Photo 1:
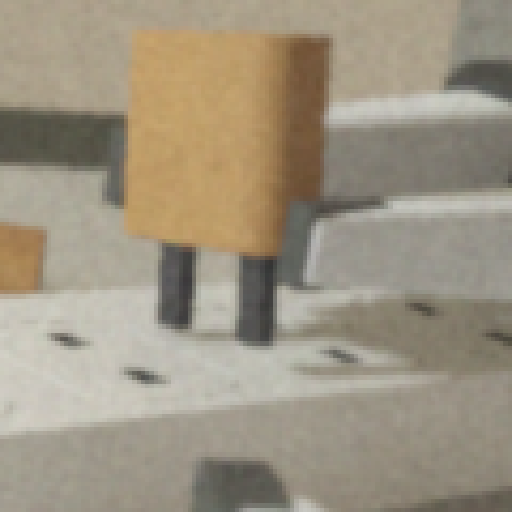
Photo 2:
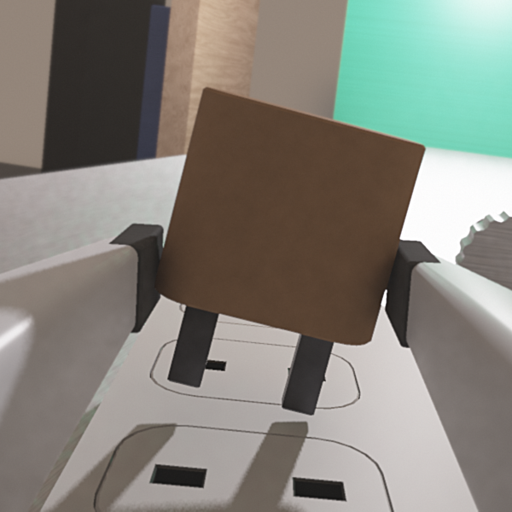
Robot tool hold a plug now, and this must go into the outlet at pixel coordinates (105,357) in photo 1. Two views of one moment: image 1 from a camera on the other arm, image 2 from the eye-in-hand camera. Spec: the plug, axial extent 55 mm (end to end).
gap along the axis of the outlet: 3.2 mm
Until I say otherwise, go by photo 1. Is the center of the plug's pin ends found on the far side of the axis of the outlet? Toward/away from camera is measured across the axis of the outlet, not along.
yes
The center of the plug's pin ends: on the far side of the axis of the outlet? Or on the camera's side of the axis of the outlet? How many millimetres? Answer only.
far side, 13.1 mm
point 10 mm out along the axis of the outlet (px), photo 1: (112, 303)
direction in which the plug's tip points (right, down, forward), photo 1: [-0.04, 0.99, 0.16]
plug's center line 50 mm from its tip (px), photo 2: (308, 140)
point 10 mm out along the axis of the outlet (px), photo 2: (262, 325)
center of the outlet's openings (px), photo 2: (257, 369)
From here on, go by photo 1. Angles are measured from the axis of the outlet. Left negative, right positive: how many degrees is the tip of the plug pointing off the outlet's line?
5°
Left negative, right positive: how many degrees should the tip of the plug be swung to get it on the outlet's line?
-5°
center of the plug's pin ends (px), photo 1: (213, 336)
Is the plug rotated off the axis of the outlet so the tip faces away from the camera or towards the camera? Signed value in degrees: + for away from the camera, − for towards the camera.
-6
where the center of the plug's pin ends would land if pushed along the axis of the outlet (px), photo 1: (210, 353)
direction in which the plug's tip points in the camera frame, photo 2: [-0.26, 0.96, 0.11]
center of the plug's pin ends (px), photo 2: (240, 395)
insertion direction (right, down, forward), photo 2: [-0.12, 0.99, 0.12]
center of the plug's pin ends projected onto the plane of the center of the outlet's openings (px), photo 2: (239, 411)
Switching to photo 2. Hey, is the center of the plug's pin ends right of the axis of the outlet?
no
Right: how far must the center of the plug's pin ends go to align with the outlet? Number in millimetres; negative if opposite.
2.6
